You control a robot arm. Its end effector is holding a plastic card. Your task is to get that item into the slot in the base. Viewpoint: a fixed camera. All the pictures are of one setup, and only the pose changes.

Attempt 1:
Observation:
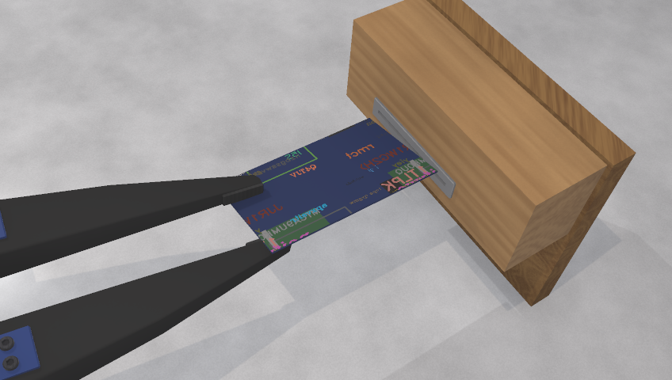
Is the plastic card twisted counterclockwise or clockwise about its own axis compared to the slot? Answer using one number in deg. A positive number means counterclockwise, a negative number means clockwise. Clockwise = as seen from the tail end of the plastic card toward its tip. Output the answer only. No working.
15
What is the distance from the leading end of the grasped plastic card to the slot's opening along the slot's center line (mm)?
7.6

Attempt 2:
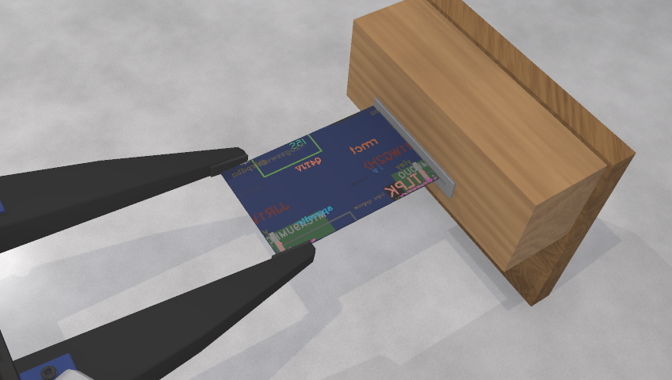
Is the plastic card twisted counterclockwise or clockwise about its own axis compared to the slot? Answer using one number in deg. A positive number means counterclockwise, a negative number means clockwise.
0
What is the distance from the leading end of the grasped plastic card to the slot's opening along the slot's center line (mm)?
2.9

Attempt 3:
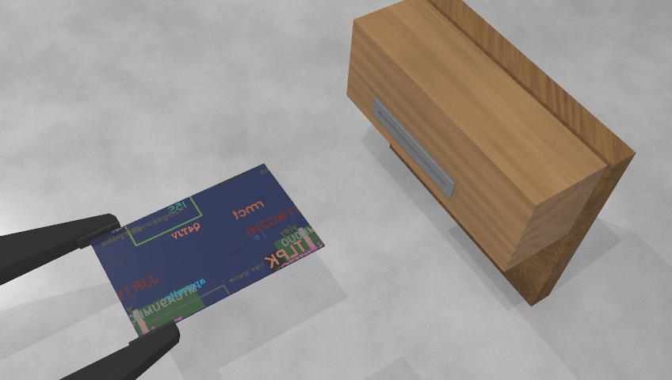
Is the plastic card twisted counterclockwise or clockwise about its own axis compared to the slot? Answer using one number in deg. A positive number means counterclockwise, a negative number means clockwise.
0
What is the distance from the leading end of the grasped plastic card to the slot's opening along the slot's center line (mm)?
67.0

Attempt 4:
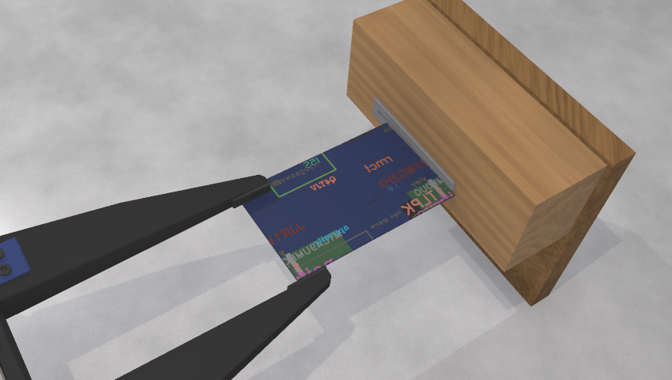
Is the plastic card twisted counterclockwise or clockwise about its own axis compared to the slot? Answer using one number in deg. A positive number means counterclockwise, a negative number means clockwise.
1
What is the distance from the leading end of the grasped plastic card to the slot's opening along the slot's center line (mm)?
1.7

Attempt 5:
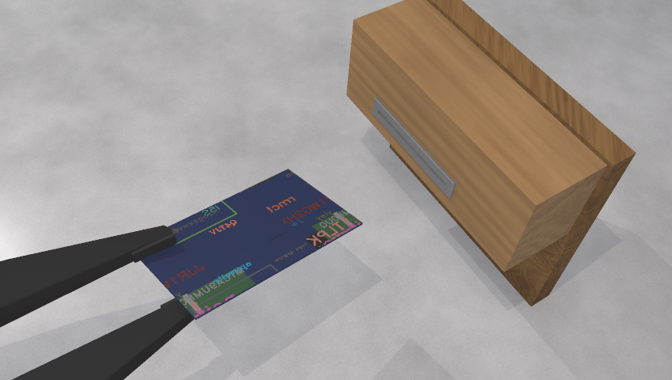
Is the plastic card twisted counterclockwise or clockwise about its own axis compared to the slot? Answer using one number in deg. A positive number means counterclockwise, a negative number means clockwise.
14
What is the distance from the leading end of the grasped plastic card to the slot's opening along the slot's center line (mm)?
51.8
